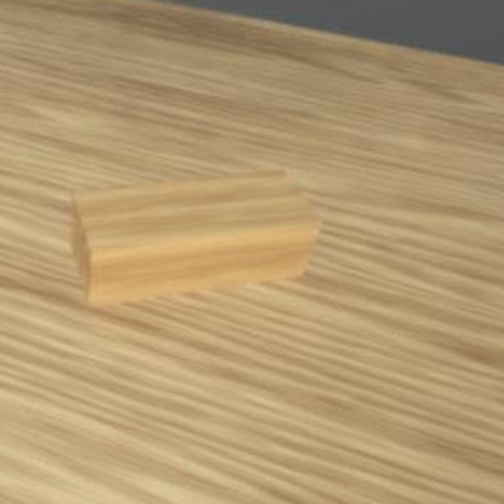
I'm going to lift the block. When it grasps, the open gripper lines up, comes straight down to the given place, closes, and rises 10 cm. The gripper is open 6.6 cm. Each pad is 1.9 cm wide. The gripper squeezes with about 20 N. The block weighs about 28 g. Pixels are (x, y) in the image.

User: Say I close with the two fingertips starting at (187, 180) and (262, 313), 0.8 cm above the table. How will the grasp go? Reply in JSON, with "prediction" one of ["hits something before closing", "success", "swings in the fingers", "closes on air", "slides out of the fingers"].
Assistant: {"prediction": "success"}
